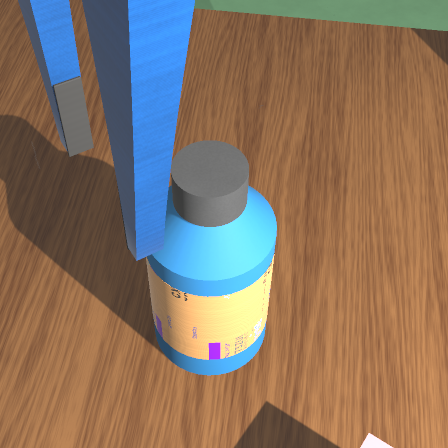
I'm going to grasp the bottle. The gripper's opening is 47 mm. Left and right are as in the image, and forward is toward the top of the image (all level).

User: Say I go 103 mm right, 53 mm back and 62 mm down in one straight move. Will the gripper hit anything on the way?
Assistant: Yes.
